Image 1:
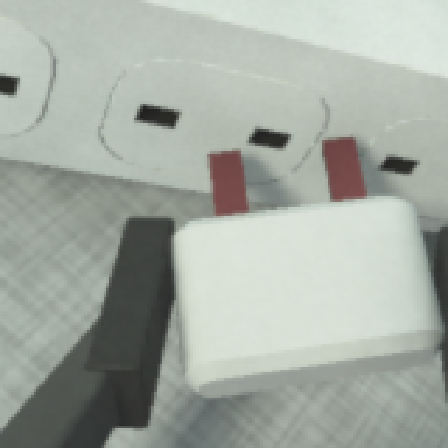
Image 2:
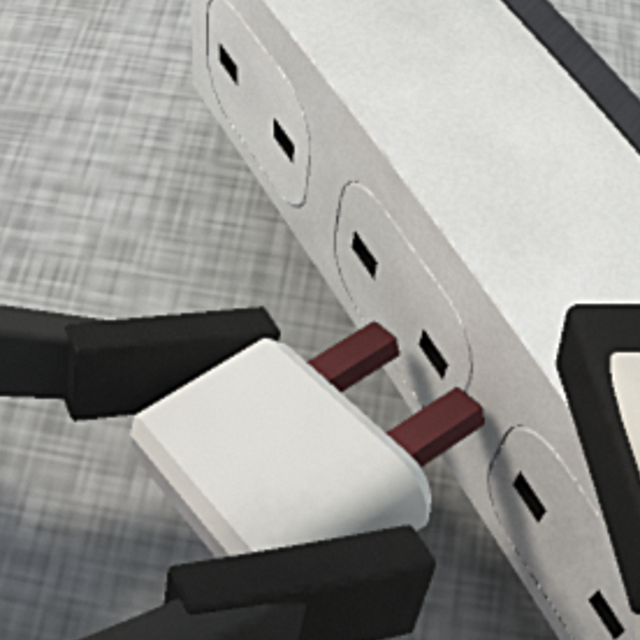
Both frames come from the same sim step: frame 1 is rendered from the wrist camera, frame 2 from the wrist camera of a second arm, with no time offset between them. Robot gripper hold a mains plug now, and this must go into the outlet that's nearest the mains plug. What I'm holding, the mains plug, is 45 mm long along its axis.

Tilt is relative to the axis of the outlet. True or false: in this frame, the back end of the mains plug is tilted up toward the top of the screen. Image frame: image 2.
False

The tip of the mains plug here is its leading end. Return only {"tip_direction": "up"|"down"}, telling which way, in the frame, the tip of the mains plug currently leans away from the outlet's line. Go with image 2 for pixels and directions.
{"tip_direction": "up"}

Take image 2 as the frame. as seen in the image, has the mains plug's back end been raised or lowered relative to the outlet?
it's been lowered.

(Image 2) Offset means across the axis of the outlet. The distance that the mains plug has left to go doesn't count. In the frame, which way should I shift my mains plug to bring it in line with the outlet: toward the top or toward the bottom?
top

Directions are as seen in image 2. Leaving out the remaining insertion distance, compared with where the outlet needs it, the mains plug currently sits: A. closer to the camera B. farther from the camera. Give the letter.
A

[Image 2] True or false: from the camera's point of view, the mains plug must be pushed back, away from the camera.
True

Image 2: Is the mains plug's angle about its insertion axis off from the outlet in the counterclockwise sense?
Yes.

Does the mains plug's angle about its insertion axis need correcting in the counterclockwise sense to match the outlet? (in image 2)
No.

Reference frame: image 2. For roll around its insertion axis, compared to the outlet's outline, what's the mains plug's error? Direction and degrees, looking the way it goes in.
Counterclockwise 23°
